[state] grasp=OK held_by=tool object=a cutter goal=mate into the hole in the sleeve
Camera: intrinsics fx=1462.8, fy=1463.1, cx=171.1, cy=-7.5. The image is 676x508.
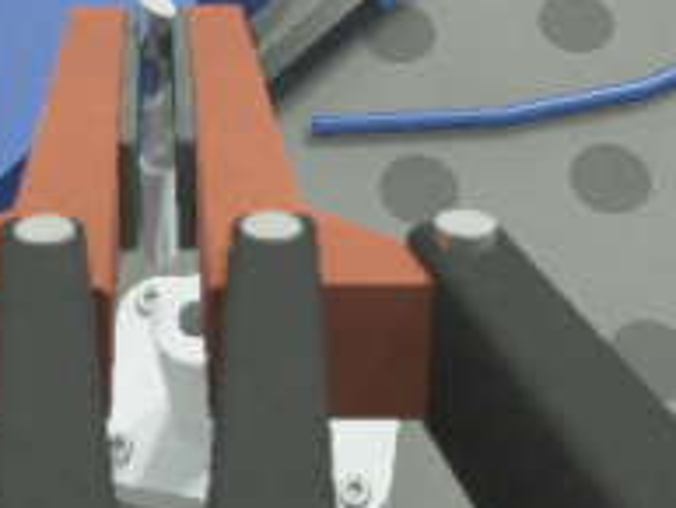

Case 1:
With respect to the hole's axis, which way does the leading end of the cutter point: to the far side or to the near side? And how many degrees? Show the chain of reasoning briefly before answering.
Leading end at (159, 252)
50 mm back along its center line: (158, 77)
If it were straight, that would be at (122, 72)
The difference has a component of 11.1 px to the near side
At about 6.93 px/mm, that's 11.1 / 6.93 = 1.6 mm
Its upper end leans asin(1.6 / 50) = 2° that way, so its leading end points to the far side
Final answer: 2° to the far side

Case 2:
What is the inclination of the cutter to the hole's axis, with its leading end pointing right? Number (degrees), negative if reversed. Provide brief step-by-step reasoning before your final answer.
Leading end at (159, 252)
50 mm back along its center line: (158, 77)
If it were straight, that would be at (122, 72)
The difference has a component of 34.1 px right
At about 8.26 px/mm, that's 34.1 / 8.26 = 4.1 mm
Its upper end leans asin(4.1 / 50) = 5° that way, so its leading end points left
Final answer: -5

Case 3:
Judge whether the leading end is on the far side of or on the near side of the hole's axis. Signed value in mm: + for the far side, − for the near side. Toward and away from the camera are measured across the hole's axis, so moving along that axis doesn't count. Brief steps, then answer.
Leading end at (159, 252), hole at (197, 318)
Gap along the axis ≈ 7.5 mm
Pushed straight in, it lands at (164, 273)
Its miss has a component of 50.8 px to the far side
Scale that way ≈ 6.13 px/mm
Offset = 50.8 / 6.13 = 8.3 mm
Final answer: 8.3

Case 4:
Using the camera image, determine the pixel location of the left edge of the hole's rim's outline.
(177, 322)

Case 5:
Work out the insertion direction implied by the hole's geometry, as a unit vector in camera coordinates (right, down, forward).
[0.08, 0.58, 0.81]

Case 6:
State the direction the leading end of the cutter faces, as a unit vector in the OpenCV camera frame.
[0.00, 0.57, 0.82]
